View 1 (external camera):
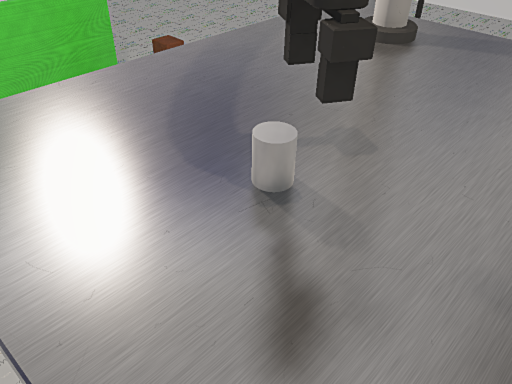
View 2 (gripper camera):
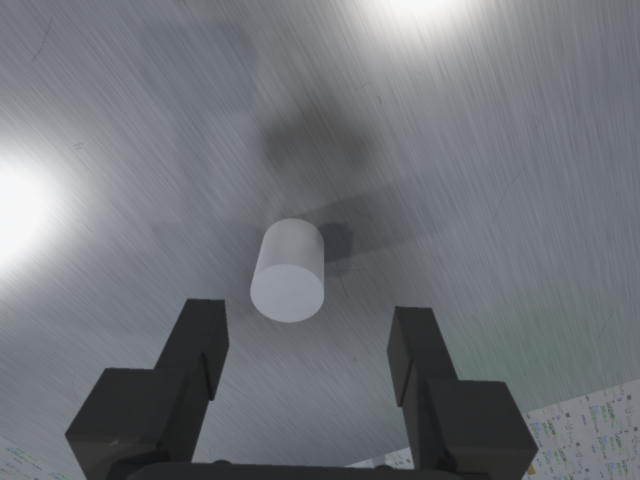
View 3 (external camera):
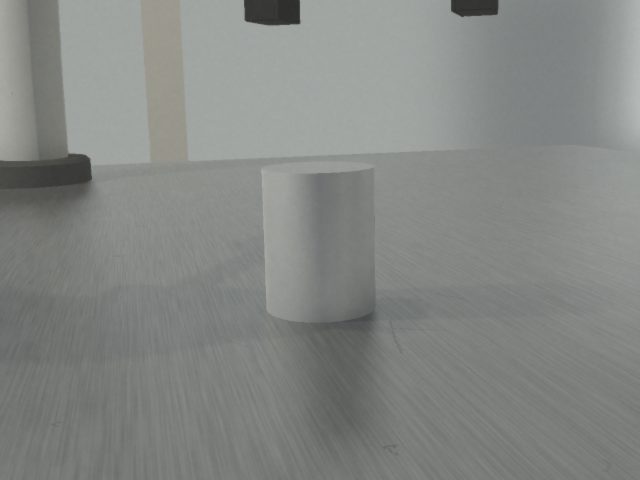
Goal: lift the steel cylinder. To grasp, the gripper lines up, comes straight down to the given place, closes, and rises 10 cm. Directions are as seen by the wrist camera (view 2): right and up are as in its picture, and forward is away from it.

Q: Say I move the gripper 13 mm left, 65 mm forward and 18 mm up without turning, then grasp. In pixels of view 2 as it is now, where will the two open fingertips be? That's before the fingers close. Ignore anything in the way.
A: (233, 263) and (343, 267)

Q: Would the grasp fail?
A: No

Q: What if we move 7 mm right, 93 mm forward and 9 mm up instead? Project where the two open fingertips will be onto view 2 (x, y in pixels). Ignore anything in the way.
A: (276, 273) and (373, 277)

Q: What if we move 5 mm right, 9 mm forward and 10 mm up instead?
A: (247, 292) and (399, 298)

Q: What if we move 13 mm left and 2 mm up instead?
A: (191, 317) and (355, 323)

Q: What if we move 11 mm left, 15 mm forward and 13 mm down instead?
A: (209, 345) and (356, 351)
